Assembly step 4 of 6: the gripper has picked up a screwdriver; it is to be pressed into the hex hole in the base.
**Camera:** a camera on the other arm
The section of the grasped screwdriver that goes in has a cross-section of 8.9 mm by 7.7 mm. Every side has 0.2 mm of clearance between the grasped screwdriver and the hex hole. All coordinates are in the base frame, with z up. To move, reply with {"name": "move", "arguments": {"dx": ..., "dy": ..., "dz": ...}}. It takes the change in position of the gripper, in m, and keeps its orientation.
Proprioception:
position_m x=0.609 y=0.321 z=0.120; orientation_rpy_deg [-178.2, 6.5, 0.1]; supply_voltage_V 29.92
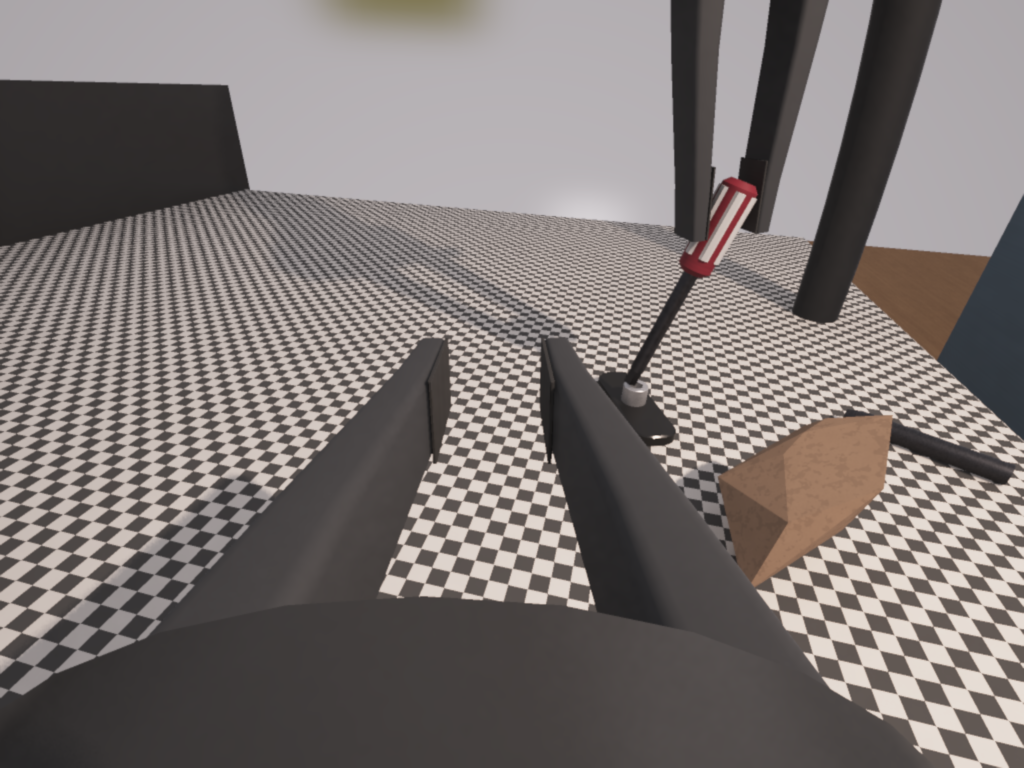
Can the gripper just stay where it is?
{"name": "move", "arguments": {"dx": 0.000, "dy": 0.000, "dz": 0.000}}
